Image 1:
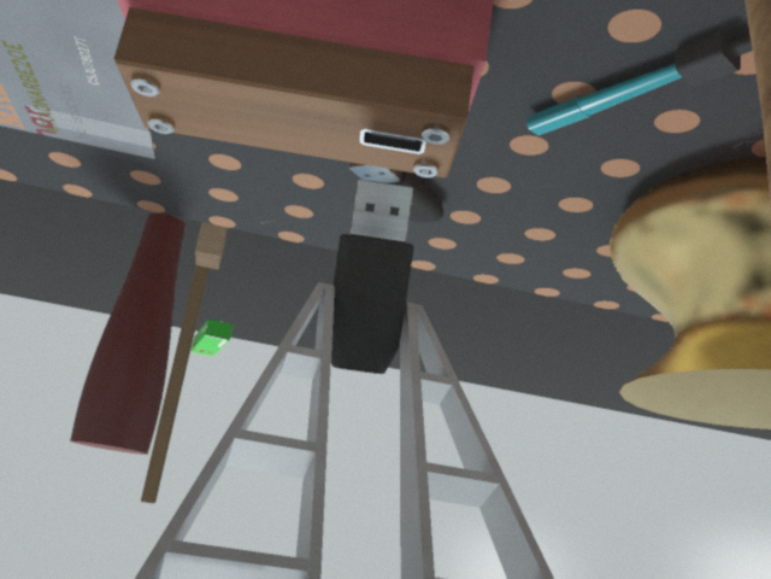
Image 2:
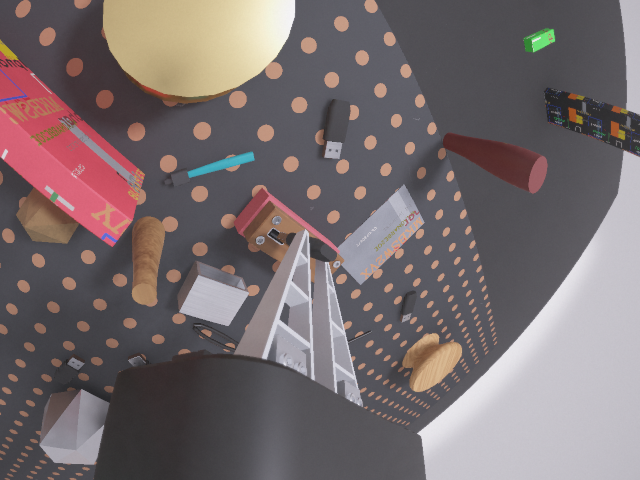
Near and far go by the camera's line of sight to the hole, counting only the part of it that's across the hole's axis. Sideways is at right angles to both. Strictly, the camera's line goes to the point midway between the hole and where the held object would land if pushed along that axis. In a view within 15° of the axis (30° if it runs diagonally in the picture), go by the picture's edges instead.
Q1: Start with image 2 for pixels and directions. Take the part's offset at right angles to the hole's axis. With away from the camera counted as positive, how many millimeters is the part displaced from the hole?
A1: -0.7 mm
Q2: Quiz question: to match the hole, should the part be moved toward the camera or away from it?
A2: Away from it
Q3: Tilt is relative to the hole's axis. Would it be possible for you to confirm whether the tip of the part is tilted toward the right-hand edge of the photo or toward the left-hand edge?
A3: It is tilted toward the left-hand edge.
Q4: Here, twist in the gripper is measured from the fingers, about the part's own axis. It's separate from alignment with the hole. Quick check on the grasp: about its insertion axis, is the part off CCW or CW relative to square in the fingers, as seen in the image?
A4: CCW
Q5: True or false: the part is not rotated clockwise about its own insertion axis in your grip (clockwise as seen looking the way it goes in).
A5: True
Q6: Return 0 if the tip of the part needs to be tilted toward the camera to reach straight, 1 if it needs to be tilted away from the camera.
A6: 0
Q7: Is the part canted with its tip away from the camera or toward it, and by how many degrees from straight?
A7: Tip away from the camera, 7°
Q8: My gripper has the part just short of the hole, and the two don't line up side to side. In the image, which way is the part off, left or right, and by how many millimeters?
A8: Right, 2.5 mm
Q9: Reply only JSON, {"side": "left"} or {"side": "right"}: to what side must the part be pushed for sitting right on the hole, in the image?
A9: {"side": "left"}
